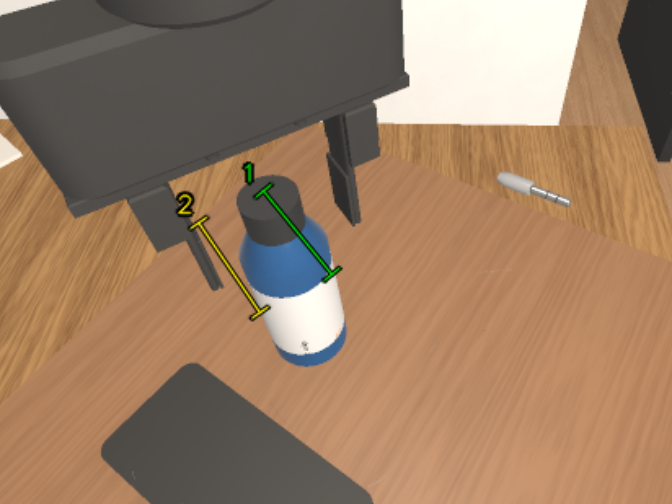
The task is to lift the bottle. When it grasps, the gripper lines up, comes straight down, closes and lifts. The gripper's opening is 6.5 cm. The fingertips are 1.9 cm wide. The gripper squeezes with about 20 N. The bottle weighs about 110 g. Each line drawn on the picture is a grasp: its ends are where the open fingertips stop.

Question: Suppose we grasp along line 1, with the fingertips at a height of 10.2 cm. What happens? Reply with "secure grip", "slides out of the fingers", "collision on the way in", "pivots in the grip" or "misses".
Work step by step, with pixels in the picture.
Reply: Open fingertips: (263, 190) and (331, 274)
Way in: clear.
The fingers overlap it by 1.9 cm from their tips.
Width at the pads: 2.9 cm
Once gripped, the pads press on it head-on.
Weight: about 110 g
Center of mass: (295, 284), 0.5 cm horizontally from the middle of where it's gripped
The pads can hold that.
Answer: secure grip
